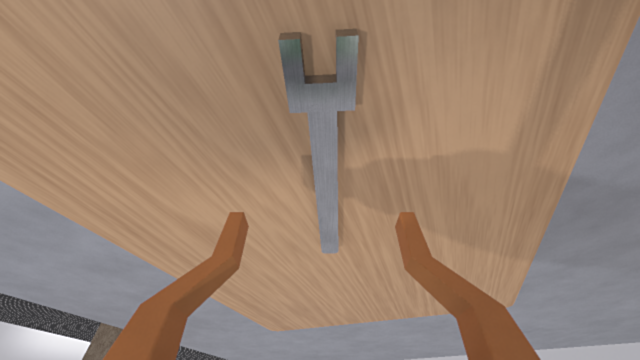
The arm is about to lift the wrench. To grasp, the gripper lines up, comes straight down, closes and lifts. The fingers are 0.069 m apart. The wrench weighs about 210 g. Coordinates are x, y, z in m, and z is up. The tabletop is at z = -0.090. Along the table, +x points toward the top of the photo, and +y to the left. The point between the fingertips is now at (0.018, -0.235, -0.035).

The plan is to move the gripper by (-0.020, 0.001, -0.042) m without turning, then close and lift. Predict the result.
The fingers miss it, and close on air.
